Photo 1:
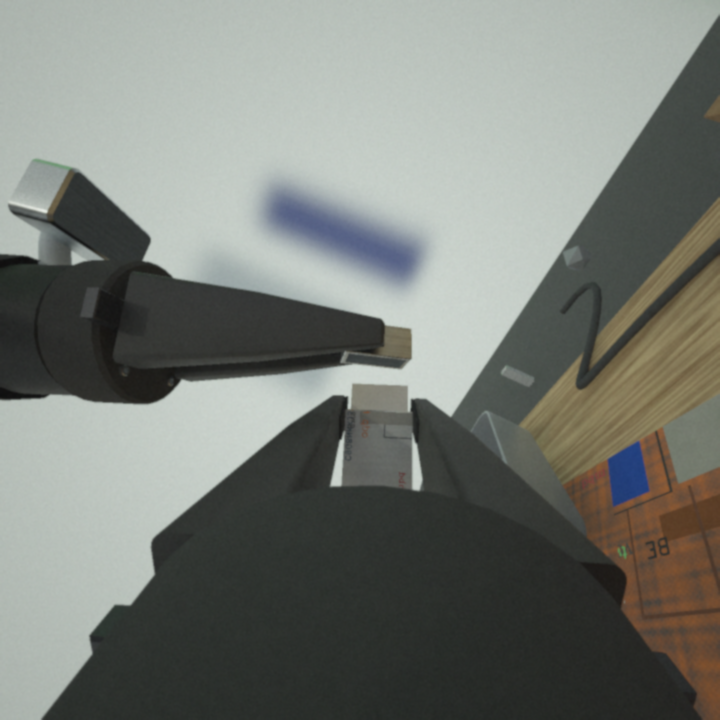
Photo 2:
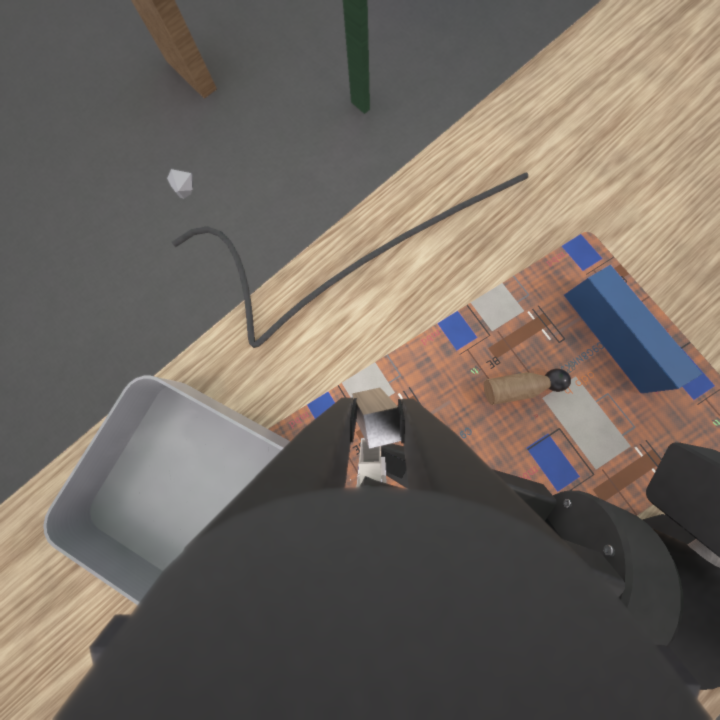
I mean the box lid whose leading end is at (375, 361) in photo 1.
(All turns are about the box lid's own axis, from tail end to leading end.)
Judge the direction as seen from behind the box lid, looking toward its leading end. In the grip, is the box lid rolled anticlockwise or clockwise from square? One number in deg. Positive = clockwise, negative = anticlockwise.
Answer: -14
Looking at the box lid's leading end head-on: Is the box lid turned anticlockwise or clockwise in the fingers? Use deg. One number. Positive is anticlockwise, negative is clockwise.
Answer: -14
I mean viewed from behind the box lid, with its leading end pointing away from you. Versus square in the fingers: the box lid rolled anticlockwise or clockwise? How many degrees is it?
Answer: anticlockwise, 14°
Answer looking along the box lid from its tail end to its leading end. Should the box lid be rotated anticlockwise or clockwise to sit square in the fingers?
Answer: clockwise
